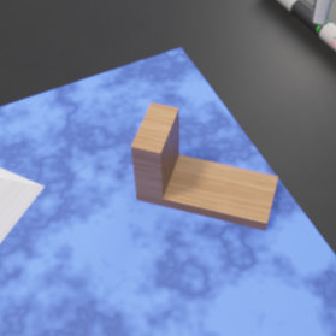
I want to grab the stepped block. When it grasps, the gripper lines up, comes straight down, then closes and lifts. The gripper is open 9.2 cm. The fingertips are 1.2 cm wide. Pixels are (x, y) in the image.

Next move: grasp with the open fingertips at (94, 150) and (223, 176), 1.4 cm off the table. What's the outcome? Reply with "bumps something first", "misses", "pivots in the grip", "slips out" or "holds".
holds
